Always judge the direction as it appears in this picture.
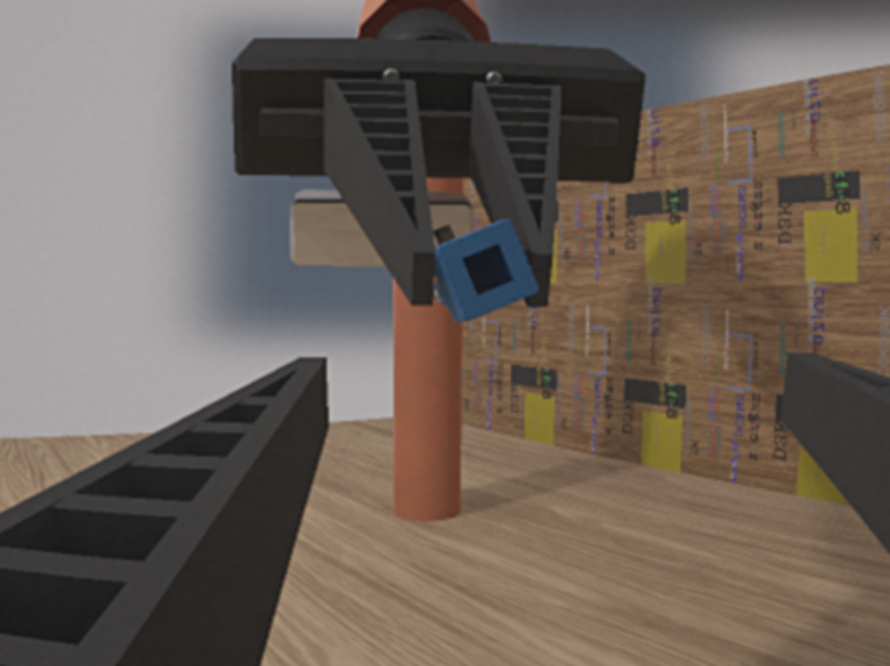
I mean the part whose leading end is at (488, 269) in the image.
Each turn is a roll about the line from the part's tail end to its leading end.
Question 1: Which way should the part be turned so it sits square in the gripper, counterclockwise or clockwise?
clockwise

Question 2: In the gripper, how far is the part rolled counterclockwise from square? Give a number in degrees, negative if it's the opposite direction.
+23
